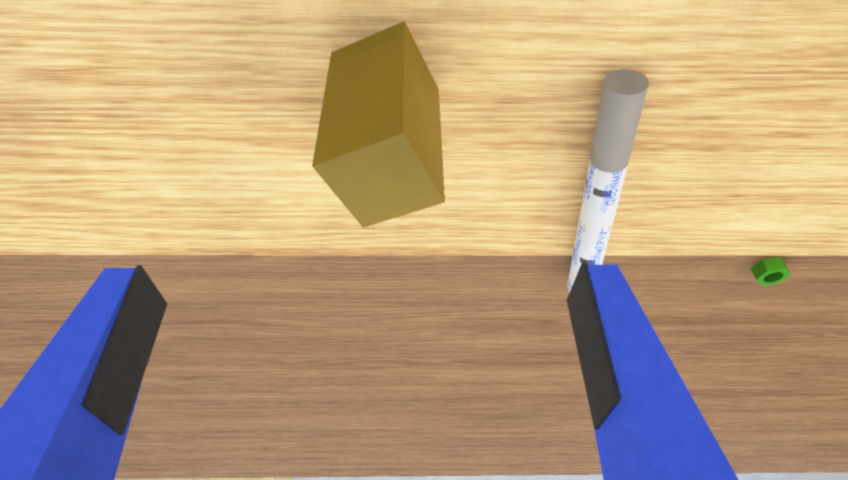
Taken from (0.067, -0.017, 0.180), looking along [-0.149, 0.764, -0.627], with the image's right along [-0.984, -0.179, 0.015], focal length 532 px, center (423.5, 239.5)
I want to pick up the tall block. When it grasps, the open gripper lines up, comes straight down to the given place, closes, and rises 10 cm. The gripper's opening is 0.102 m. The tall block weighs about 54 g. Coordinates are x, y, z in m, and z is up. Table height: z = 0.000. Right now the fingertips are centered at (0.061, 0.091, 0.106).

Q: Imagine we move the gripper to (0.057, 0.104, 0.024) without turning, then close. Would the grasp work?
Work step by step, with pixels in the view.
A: Open fingertips: (244, 116) and (527, 115)
Their height above the table: 0.024 m
Way in: clear.
The fingers overlap it by 0.037 m from their tips.
Width at the pads: 0.039 m
Once gripped, the pads press on it about 5° from head-on.
Weight: about 54 g
Center of mass: (384, 122), 0.003 m horizontally from the middle of where it's gripped
The pads can hold that.
Answer: Yes.
